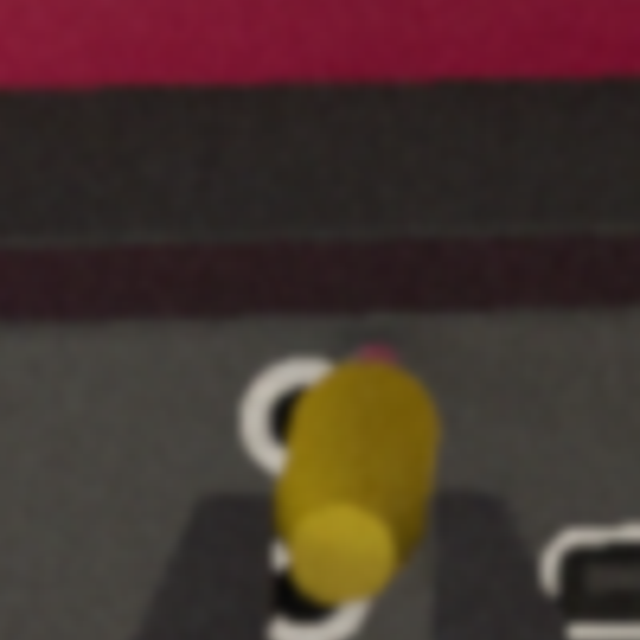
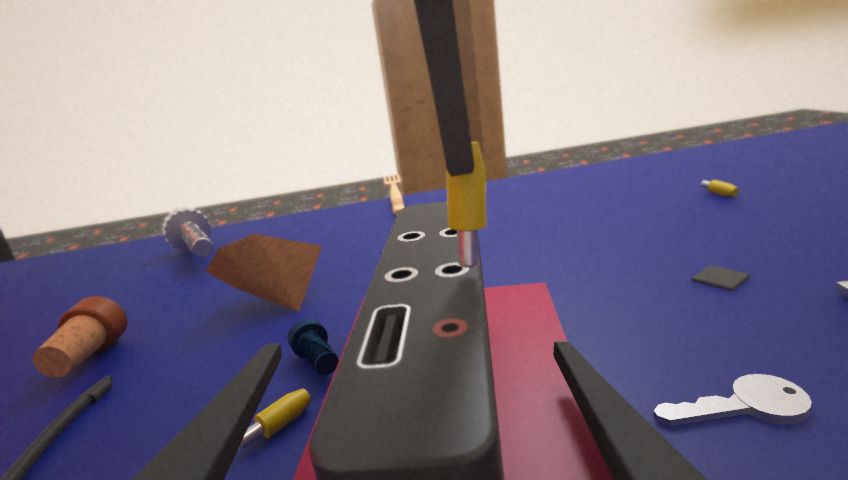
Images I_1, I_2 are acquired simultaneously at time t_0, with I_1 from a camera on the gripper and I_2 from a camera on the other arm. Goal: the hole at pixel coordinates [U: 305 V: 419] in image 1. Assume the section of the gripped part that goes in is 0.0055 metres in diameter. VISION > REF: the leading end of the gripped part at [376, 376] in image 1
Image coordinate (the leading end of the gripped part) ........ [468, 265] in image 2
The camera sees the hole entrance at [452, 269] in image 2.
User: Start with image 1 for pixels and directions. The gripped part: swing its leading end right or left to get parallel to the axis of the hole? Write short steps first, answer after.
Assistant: Leading end at [376, 376]
30 mm back along its center line: [345, 536]
If it were straight, that would be at [406, 570]
The difference has a component of 56.9 px left
At about 15.55 px/mm, that's 56.9 / 15.55 = 3.7 mm
Its back end leans asin(3.7 / 30) = 7° that way, so its leading end points right
Answer: Left
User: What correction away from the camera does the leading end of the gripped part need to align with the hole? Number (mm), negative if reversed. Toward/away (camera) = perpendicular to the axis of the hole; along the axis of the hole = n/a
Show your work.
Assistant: Image 1: leading end at [376, 376], hole at [305, 419]
Image 2: leading end at [468, 265], hole at [452, 269]
Let g be the gap along the axis, d the offset away from image 1's camera, and s the offset to the right in image 1
s ≈ 5.8 mm
In image 1 it looks -2.7 mm out along the axis: 0.43 g + 0.9 d - 0.03 s = -2.7
In image 2 it looks 0.6 mm out along the axis: 0.91 g - 0.02 d - 0.4 s = 0.6
Solving: g = 3.1 mm, d = -4.3 mm
Answer: 4.3
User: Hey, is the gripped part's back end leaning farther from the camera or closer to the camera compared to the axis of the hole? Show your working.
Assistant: Leading end at [376, 376]
30 mm back along its center line: [345, 536]
If it were straight, that would be at [406, 570]
The difference has a component of 39.0 px closer to the camera
At about 14.05 px/mm, that's 39.0 / 14.05 = 2.8 mm
Its back end leans asin(2.8 / 30) = 5° that way, so its leading end points farther from the camera
Answer: Closer
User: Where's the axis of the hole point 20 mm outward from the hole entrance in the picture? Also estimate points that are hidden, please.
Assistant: [316, 543]
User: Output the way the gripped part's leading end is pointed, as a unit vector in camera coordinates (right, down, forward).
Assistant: [0.07, -0.18, 0.98]
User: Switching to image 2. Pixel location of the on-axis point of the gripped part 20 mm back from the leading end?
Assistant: [466, 192]
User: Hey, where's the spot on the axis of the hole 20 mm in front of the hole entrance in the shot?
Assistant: [443, 203]
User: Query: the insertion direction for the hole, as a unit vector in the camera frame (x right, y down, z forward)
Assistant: [0.13, 0.93, 0.34]
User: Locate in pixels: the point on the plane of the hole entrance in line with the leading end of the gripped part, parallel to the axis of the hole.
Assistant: [469, 275]
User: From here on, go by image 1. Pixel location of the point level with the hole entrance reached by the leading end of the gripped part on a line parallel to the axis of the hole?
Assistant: [374, 359]
